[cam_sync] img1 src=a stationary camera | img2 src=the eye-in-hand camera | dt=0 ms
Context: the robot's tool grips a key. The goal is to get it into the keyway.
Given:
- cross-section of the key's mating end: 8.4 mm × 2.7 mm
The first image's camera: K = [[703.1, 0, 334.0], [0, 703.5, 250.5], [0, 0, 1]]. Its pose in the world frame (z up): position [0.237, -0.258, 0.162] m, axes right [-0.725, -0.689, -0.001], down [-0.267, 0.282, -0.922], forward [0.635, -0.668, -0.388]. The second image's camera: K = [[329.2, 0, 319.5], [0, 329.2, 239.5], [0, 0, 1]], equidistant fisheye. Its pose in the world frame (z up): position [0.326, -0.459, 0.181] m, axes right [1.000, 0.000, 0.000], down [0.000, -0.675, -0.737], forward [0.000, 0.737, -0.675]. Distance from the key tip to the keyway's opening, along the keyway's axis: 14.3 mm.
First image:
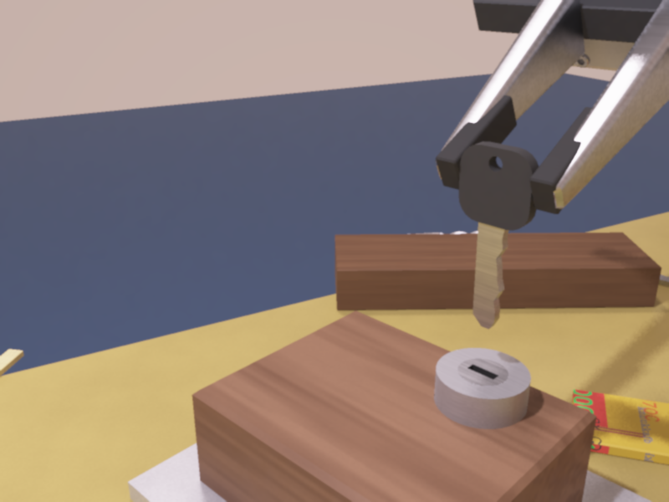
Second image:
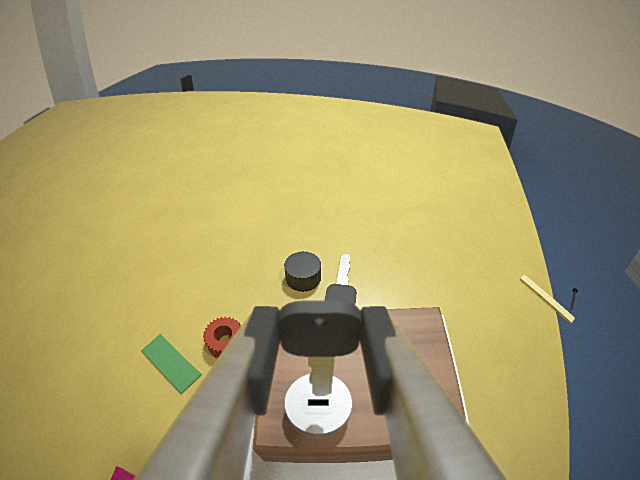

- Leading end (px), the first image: (487, 325)
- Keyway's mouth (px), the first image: (482, 371)
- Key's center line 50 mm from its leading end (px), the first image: (499, 155)
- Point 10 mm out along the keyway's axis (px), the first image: (485, 341)
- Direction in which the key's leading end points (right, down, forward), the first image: [0.03, 0.91, 0.41]
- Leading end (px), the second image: (320, 393)
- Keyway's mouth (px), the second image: (318, 402)
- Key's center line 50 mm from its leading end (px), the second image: (319, 312)
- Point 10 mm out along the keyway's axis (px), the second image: (318, 394)
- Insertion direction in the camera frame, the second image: [0.00, 0.74, 0.68]
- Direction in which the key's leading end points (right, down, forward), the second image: [0.00, 0.76, 0.65]
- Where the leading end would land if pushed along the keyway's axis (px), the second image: (320, 405)
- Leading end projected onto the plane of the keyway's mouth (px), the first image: (483, 369)
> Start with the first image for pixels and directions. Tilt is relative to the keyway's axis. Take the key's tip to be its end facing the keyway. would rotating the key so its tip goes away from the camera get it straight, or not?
no
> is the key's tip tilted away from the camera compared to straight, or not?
yes
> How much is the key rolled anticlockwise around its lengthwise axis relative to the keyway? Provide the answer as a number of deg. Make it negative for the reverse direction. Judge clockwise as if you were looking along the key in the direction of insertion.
0
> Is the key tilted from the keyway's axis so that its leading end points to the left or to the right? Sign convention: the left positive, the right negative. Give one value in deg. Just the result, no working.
-1
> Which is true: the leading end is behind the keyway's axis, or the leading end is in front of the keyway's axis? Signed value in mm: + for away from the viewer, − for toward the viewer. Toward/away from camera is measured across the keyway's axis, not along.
1.5
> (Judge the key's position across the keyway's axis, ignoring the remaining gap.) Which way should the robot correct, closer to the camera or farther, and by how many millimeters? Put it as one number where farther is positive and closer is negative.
-1.5 mm
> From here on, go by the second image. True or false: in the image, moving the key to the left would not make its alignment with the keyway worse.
True
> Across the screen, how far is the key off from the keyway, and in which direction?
0.7 mm to the right
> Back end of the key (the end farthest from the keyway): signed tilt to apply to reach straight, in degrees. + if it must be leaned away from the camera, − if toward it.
-2°
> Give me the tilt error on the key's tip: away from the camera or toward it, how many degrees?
Toward the camera, 2°
